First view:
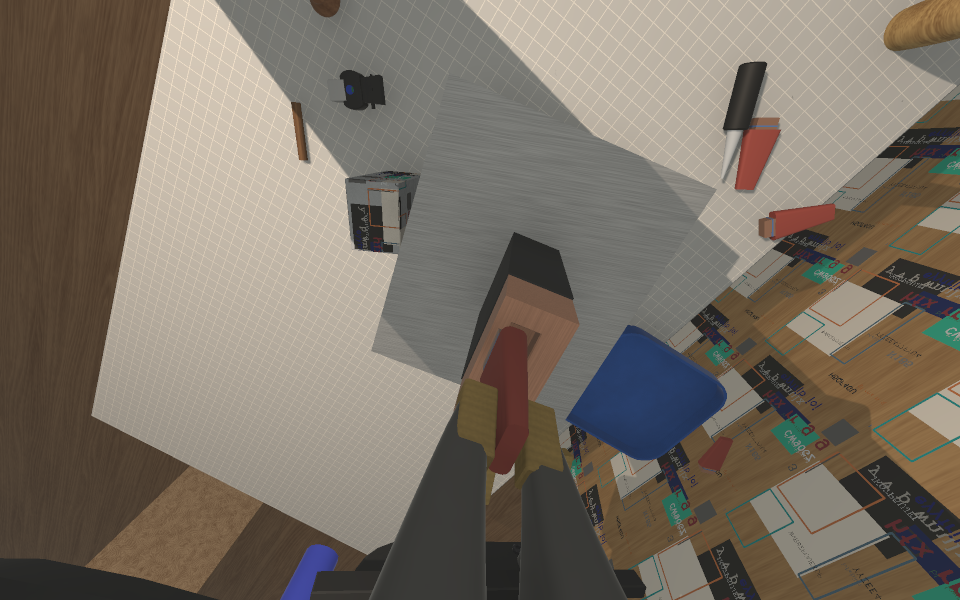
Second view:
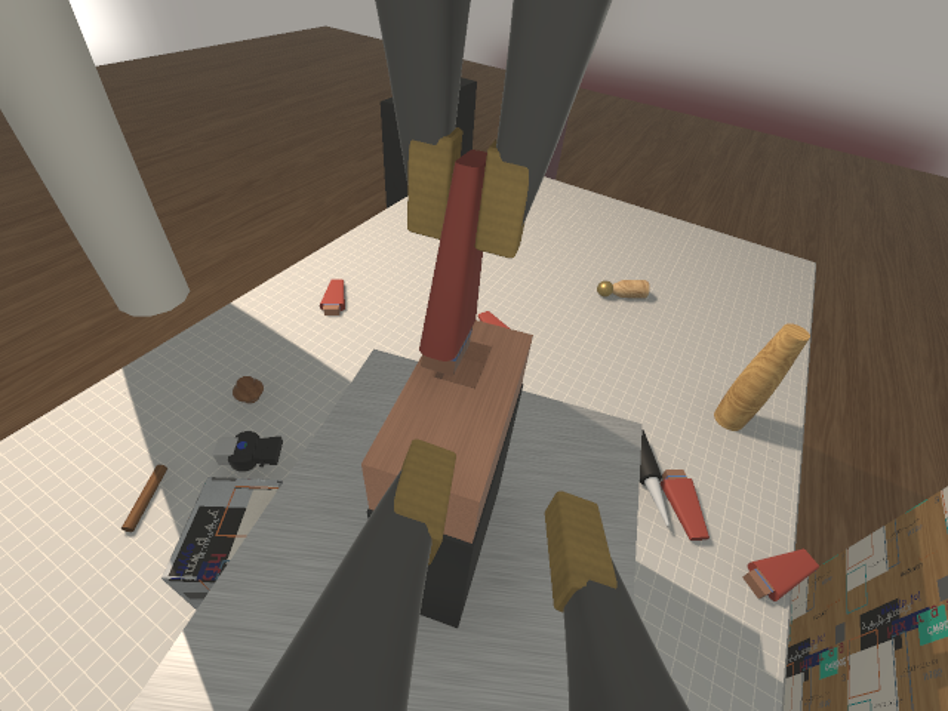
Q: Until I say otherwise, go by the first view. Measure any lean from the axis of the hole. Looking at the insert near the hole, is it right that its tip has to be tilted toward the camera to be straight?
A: Yes

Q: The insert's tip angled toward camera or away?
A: away

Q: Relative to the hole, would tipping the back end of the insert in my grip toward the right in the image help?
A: No

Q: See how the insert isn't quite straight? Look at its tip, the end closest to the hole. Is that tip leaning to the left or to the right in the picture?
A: Left

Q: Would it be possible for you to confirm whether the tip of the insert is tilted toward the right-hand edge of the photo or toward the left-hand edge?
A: It is tilted toward the left-hand edge.

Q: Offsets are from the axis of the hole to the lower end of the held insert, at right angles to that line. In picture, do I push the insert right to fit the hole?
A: Yes

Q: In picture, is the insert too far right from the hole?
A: No

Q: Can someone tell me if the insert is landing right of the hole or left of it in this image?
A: It's landing left of it.
